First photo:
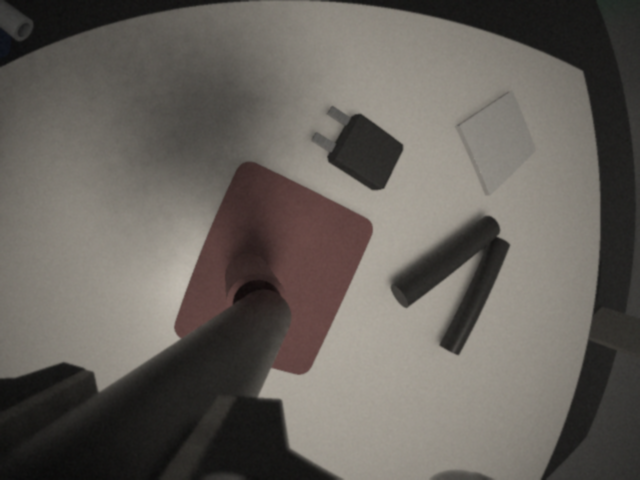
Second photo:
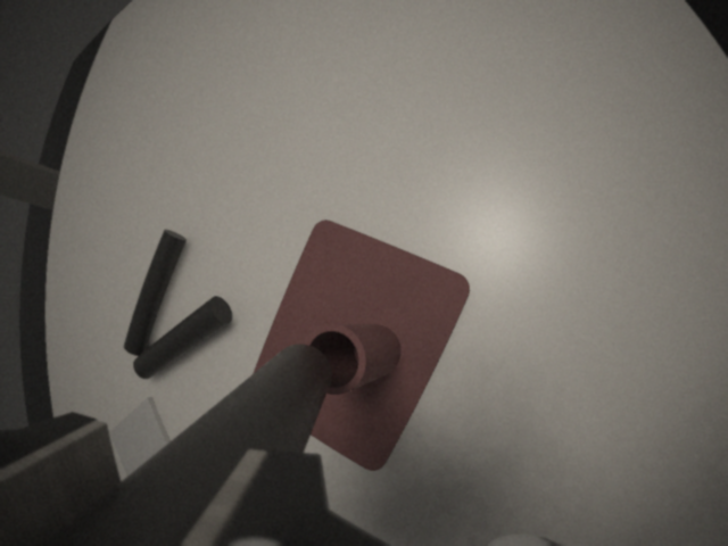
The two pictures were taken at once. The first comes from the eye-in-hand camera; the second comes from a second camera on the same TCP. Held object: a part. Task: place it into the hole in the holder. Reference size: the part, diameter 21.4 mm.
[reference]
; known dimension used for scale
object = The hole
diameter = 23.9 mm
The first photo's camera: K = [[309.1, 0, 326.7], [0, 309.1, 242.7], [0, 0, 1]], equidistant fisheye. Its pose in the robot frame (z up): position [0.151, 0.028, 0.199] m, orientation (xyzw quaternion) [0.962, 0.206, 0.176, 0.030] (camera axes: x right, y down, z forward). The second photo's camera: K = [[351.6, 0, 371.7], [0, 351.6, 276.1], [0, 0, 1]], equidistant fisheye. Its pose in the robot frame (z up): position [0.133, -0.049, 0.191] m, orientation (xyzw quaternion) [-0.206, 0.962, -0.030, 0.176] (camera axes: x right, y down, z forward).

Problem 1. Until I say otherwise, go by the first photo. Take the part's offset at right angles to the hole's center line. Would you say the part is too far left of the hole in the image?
No
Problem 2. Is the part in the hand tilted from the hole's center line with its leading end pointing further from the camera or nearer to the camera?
further
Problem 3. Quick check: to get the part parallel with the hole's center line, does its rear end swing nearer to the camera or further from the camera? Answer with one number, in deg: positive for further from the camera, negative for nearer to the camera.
+13
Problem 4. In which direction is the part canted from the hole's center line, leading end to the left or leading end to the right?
right
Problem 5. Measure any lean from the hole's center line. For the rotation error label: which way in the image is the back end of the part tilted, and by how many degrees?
Left, 16°
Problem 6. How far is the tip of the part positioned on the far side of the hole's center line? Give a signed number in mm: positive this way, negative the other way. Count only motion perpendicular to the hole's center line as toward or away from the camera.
-3
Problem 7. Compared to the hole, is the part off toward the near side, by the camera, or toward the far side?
Toward the near side, 3 mm.
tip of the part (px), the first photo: (264, 316)
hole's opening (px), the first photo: (257, 304)
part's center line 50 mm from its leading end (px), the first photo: (225, 362)
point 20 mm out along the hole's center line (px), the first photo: (263, 319)
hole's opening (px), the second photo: (331, 359)
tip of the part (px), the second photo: (301, 373)
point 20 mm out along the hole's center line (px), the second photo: (307, 364)
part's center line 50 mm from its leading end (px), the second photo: (258, 433)
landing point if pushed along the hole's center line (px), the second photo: (331, 366)
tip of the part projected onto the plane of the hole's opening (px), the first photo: (257, 298)
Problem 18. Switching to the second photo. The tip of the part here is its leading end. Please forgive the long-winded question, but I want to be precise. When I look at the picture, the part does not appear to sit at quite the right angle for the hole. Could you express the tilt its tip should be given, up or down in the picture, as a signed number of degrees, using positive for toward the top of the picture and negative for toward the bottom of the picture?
-12°
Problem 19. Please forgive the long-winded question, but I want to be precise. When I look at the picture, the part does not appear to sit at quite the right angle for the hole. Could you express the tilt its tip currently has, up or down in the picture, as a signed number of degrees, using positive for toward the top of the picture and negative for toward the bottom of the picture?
+12°
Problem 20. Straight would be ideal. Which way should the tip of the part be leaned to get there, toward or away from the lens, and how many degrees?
Toward the lens, 17°
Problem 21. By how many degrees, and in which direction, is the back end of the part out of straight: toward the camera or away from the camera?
17°, toward the camera
